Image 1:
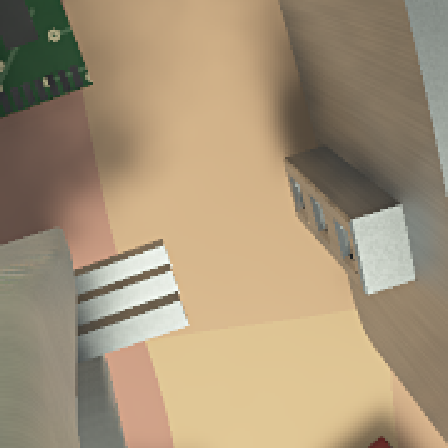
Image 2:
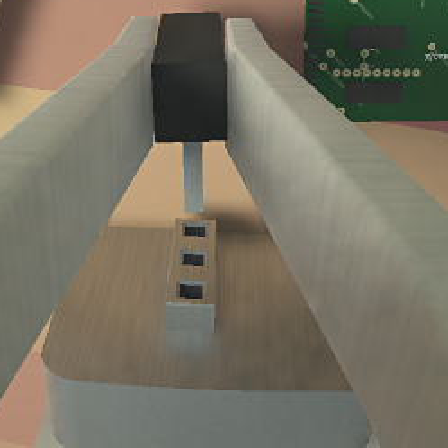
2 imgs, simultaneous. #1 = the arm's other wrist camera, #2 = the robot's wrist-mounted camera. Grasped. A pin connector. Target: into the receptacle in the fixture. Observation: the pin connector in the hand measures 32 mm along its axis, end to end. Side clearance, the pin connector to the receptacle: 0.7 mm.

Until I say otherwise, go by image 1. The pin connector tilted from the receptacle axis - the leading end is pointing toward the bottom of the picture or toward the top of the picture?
up

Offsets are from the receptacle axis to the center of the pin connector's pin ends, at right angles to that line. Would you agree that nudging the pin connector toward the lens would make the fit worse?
Yes

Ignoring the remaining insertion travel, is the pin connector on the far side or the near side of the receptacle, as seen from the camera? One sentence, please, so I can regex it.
It is on the near side.

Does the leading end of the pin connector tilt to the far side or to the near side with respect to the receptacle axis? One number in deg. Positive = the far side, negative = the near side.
-3

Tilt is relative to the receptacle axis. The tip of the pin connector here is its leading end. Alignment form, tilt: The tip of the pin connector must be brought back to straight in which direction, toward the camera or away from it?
The tip must be brought back 3° away from the camera.

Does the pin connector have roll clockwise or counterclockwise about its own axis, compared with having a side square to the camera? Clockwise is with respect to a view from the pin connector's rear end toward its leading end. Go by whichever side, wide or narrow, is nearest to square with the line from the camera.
clockwise
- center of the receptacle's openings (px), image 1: [320, 220]
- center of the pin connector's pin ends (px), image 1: [174, 278]
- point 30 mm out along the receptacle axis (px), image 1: [124, 281]
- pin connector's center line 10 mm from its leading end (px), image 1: [107, 301]
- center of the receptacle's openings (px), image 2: [193, 257]
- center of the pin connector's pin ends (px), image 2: [194, 180]
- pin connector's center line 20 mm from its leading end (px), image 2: [191, 91]
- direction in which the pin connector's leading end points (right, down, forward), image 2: [0.04, 0.95, 0.30]
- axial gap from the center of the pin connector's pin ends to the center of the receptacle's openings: 23.2 mm
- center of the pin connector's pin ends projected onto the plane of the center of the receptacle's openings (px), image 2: [191, 268]
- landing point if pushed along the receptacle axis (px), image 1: [328, 229]

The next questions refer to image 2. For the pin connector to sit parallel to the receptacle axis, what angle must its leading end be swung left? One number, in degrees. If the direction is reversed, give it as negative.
3
